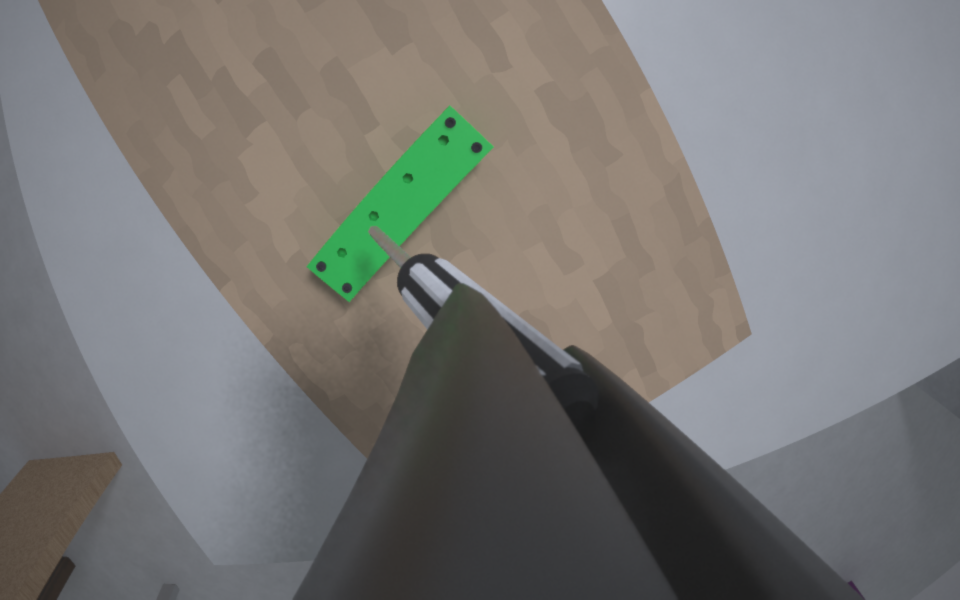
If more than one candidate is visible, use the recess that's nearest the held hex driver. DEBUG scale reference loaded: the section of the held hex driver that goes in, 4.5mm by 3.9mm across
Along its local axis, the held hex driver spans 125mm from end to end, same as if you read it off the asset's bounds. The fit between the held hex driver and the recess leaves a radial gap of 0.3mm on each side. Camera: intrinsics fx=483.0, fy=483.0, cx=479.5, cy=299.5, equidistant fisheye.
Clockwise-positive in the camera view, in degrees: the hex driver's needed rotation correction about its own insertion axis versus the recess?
12°

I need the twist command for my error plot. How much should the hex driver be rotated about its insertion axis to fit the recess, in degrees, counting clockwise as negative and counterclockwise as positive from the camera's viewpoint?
-12°

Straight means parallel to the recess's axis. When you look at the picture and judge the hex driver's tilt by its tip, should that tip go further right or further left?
The tip should go further right.

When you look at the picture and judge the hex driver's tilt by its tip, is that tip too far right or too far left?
The tip is too far left.

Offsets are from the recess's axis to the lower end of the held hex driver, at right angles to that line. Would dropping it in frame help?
Yes

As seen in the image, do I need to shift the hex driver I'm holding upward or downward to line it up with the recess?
downward

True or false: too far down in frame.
False

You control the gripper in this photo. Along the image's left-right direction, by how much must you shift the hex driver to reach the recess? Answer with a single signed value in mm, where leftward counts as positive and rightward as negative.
+5.0 mm
